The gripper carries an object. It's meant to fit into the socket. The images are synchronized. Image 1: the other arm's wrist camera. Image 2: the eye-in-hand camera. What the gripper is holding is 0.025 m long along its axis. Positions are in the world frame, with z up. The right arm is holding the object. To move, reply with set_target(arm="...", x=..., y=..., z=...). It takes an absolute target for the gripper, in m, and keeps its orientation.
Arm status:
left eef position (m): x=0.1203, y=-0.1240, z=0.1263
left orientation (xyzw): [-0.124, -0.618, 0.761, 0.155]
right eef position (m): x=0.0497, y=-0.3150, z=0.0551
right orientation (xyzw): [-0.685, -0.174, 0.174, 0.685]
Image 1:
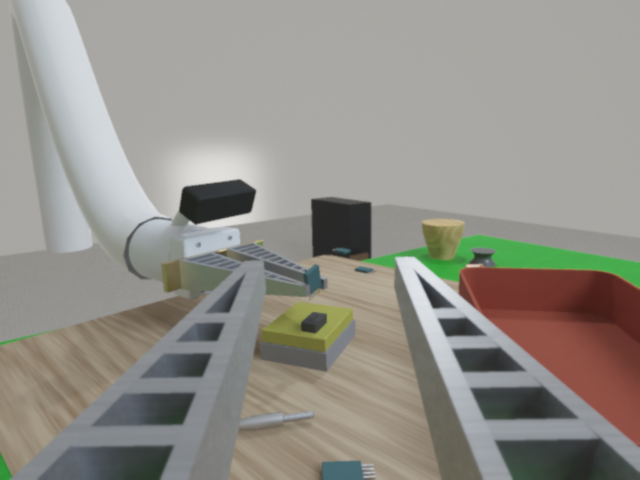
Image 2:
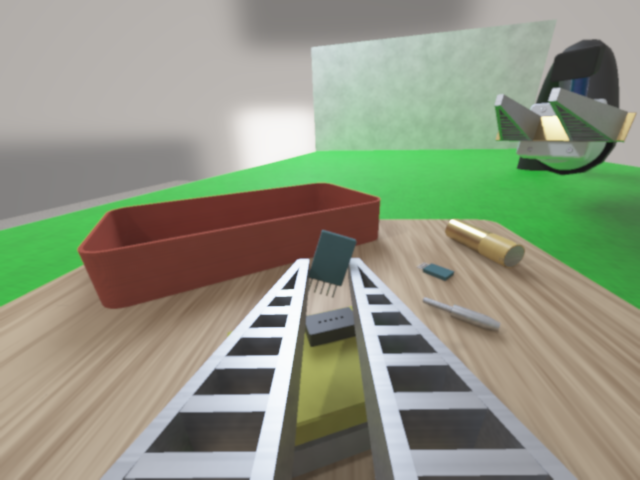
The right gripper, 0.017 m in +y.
set_target(arm="right", x=0.0497, y=-0.2980, z=0.0551)
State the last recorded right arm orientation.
[-0.685, -0.174, 0.174, 0.685]
